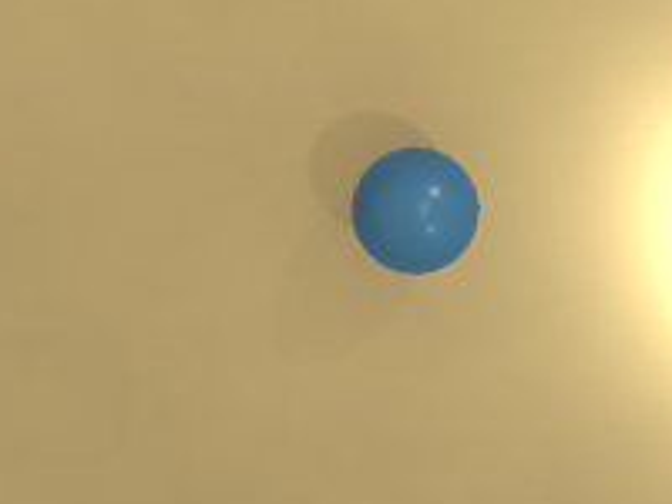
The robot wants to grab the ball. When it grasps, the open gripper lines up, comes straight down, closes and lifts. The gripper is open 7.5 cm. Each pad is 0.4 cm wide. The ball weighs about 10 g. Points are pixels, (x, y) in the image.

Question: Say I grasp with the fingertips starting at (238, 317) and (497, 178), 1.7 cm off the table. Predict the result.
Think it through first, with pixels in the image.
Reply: Way in: clear.
The fingers overlap it by 1.5 cm from their tips.
Width at the pads: 3.1 cm
Once gripped, the pads press on it about 10° from head-on.
Weight: about 10 g
Center of mass: (414, 210), 0.3 cm horizontally from the middle of where it's gripped
The pads can hold that.
Answer: It's held firmly, and lifts cleanly.
